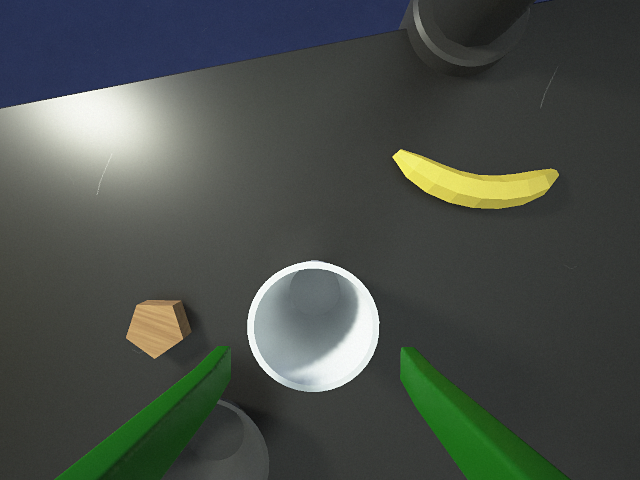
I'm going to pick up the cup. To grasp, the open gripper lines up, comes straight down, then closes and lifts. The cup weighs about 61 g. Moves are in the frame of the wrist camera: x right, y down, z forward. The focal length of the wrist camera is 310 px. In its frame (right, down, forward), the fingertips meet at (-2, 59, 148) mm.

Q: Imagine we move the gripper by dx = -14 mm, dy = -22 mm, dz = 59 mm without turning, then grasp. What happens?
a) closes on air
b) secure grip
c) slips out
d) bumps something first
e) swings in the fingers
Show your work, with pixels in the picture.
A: Open fingertips: (235, 295) and (356, 296)
Their height above the table: 55 mm
Way in: a finger hits the cup at (369, 299).
Answer: d
